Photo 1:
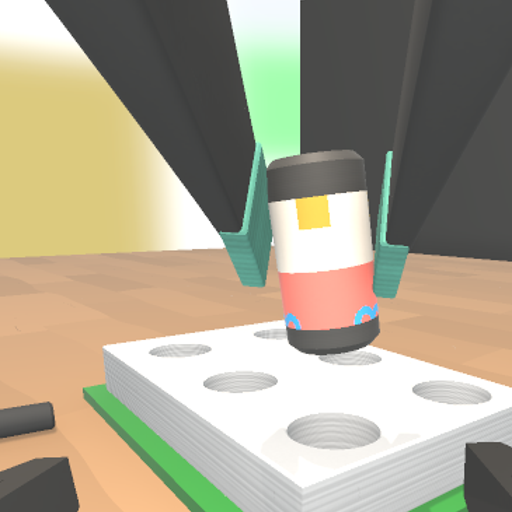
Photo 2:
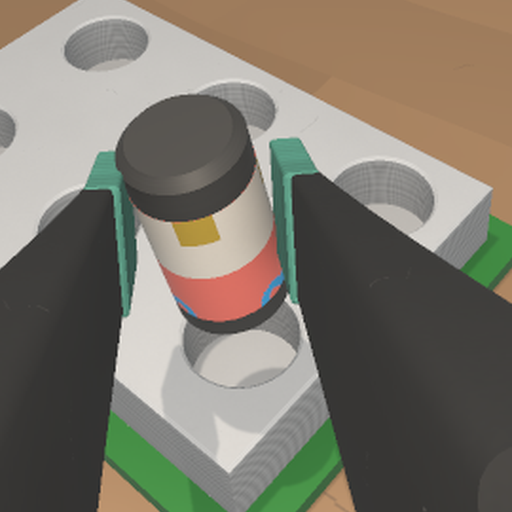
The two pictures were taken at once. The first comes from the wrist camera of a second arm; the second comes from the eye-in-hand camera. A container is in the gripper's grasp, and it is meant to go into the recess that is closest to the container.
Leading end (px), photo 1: (334, 343)
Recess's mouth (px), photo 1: (333, 427)
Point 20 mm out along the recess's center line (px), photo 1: (335, 356)
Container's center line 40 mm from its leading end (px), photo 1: (314, 171)
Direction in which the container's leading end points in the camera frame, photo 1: [0.12, 0.96, 0.26]
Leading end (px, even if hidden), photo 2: (234, 289)
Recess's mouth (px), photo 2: (241, 332)
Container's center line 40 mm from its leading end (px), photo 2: (182, 147)
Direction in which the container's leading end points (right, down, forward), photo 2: [0.22, 0.72, 0.66]
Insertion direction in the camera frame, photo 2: [0.09, 0.76, 0.64]
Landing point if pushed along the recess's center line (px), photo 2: (245, 365)
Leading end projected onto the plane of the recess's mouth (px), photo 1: (332, 440)

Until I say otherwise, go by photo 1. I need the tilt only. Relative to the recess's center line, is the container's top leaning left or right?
Left

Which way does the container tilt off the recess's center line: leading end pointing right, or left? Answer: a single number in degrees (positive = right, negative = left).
8

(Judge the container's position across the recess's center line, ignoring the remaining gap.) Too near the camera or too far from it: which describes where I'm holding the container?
Too near the camera.

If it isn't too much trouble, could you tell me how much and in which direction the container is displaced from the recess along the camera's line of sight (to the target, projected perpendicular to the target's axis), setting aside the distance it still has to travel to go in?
8.2 mm toward the camera

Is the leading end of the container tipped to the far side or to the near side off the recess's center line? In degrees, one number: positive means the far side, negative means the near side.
1

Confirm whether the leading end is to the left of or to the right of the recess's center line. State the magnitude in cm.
Left, 0.02 cm
